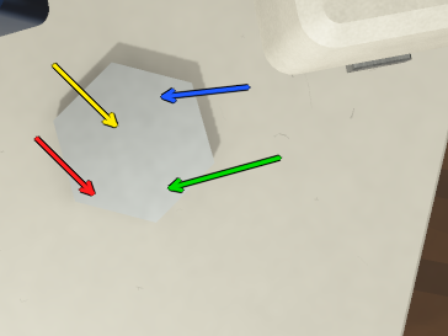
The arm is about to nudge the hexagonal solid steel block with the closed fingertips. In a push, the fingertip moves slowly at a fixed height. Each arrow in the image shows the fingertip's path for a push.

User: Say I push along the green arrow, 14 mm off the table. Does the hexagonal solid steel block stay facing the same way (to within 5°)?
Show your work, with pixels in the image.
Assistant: The push goes from (278, 157) to (170, 187).
In the image, it goes mostly left.
The center of mass is at (133, 142).
The push's line passes below the center of mass.
Pushing left, below the center of mass, turns it clockwise.
Answer: No.
